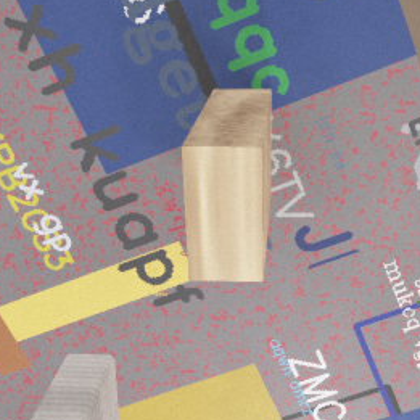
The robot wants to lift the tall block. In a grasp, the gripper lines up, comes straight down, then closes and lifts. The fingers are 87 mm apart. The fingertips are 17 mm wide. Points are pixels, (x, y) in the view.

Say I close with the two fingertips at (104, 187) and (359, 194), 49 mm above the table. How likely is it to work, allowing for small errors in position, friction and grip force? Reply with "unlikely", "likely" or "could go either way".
likely
